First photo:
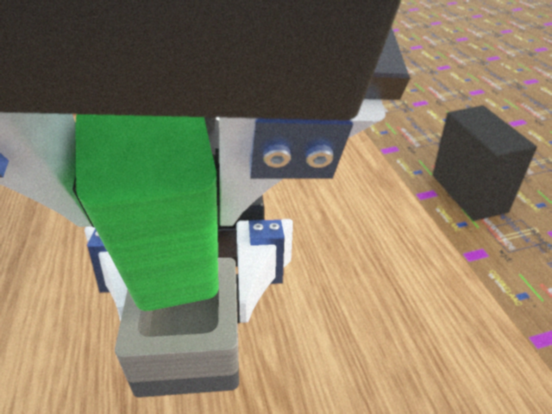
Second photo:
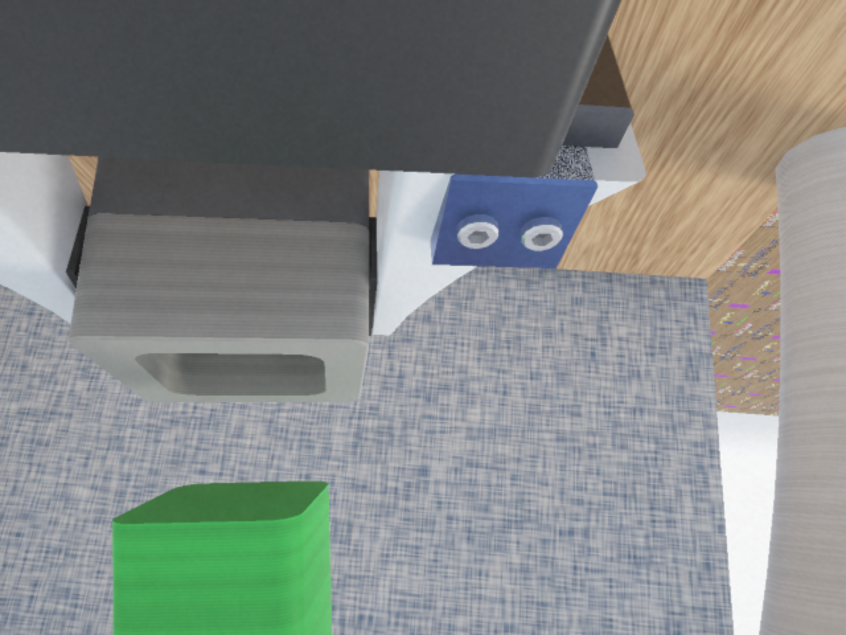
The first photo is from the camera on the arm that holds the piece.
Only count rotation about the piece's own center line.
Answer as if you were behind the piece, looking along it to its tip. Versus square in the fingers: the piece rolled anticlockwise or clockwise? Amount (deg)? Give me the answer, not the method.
10° anticlockwise
